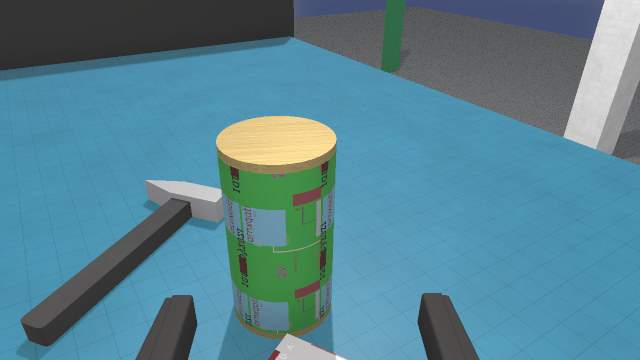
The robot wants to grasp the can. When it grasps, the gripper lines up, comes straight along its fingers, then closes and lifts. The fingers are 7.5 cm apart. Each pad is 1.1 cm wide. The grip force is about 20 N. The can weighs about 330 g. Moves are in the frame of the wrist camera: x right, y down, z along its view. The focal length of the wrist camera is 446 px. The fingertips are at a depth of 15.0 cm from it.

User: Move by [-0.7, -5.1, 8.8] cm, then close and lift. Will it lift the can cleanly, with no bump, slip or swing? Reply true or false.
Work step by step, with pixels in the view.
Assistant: Open fingertips: [228, 164] and [369, 164]
Their height above the table: 11.3 cm
Way in: a finger hits the can at [227, 179].
Answer: false

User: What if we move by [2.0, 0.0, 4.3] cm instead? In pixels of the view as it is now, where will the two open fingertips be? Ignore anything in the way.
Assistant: [269, 280] and [442, 279]

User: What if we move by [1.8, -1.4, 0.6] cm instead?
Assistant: [251, 265] and [465, 264]

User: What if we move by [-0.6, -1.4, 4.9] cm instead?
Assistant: [212, 245] and [381, 244]

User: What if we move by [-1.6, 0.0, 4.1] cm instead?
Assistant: [184, 281] and [360, 280]

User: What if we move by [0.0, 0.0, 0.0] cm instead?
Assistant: [195, 309] and [419, 307]

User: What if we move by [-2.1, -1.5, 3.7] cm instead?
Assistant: [169, 249] and [349, 248]

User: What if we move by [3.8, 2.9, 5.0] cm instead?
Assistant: [311, 341] and [477, 340]
